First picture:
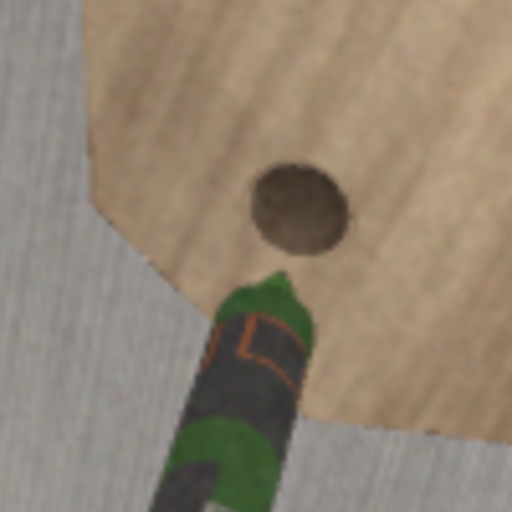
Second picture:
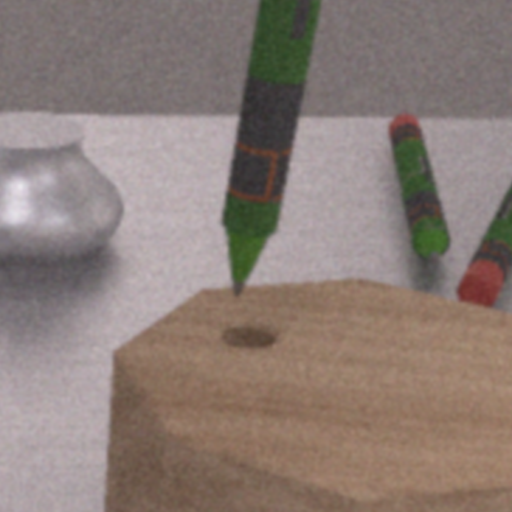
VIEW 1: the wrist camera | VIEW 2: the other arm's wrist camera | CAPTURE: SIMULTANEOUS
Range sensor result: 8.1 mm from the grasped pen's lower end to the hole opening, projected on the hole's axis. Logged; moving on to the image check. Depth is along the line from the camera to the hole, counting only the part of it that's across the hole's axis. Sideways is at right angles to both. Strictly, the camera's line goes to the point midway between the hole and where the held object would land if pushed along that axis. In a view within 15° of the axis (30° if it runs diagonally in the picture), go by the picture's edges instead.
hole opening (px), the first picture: (298, 216)
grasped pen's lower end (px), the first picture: (282, 273)
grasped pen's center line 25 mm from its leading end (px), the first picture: (251, 376)
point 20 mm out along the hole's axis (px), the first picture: (274, 305)
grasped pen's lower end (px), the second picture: (236, 295)
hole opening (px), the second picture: (247, 334)
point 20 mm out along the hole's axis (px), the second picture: (257, 239)
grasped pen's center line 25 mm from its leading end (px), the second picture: (258, 173)
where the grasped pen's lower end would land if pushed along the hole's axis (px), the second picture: (232, 333)
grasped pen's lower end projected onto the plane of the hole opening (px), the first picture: (291, 238)
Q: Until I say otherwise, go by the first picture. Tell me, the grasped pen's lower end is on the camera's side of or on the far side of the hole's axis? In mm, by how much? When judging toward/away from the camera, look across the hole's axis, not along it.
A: 3.0 mm to the far side
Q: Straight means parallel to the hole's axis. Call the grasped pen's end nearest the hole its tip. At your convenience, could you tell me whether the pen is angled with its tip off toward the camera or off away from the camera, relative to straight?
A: Away
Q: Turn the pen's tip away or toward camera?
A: toward
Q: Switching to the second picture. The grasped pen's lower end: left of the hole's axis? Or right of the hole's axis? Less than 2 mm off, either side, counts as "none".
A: left
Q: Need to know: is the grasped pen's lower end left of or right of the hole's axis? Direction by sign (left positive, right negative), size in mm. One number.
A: 2.9
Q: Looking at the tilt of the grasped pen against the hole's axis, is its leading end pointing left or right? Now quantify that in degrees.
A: 4 degrees left
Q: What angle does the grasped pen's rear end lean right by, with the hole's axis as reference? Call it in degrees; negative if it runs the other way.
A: 4
